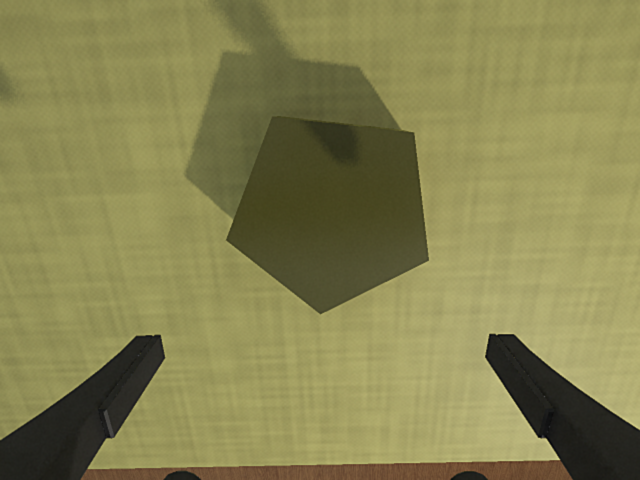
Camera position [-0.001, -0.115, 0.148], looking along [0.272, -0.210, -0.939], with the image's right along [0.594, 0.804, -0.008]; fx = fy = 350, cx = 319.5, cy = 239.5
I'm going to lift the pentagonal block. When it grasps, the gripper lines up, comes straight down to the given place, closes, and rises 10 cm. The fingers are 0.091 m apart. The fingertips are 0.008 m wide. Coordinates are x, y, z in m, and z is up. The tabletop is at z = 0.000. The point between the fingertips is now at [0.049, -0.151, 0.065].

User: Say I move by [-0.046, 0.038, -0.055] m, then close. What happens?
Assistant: It slips out as the fingers close.
